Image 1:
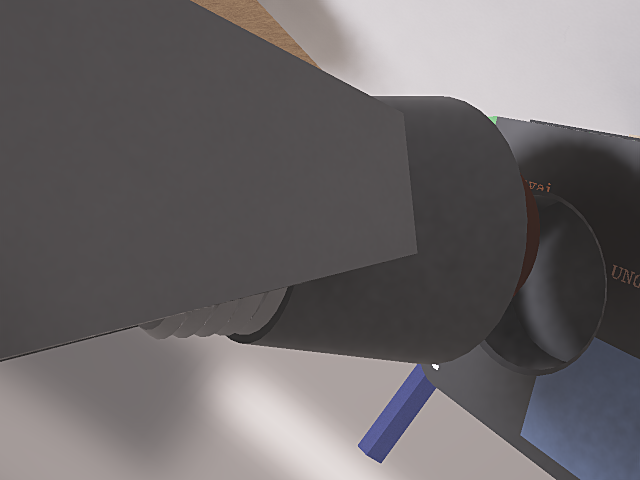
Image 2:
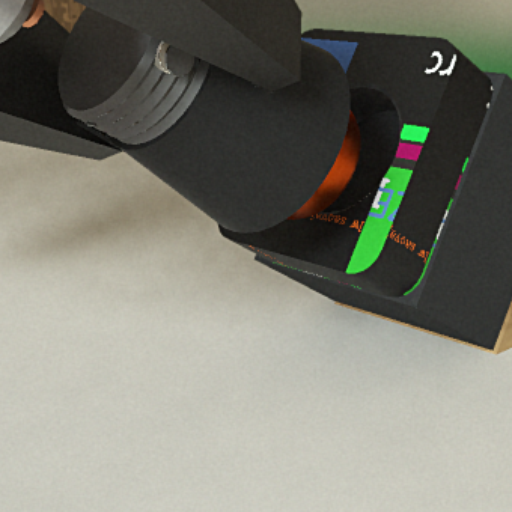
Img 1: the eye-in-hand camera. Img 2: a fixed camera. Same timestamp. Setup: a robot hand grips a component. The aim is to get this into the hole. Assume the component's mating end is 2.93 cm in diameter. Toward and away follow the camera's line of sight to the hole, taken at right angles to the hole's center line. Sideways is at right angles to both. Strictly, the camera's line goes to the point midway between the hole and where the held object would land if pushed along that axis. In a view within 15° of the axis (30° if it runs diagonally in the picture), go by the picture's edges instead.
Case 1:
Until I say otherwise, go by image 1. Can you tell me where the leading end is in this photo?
[474, 233]
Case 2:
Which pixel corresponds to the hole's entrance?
[523, 281]
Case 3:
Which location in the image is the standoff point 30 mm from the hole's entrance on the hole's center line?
[395, 283]
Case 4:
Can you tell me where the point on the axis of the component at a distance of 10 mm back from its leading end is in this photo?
[434, 231]
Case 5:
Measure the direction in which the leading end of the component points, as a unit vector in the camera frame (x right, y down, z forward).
[0.83, 0.03, 0.55]
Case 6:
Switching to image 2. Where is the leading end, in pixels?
[313, 161]
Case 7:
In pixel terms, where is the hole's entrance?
[340, 147]
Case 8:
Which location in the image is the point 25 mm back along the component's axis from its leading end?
[235, 116]
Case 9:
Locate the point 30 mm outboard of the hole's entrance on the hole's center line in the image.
[259, 91]
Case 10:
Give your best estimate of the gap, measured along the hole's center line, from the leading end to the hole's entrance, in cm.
1.1
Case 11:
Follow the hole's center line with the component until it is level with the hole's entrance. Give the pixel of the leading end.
[341, 179]
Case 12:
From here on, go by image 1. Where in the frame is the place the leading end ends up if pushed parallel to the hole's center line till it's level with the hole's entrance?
[516, 234]
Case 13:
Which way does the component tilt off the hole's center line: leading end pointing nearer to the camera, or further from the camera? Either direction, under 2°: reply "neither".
Further
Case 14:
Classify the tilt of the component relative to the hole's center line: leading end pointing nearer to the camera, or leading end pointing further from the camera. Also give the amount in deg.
3° further
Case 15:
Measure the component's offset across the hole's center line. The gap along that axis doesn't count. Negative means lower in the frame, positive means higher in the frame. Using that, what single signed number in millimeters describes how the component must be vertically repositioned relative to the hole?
-9 mm
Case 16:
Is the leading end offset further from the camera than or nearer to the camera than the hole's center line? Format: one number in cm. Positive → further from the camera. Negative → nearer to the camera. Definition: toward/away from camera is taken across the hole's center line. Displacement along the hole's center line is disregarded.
0.2
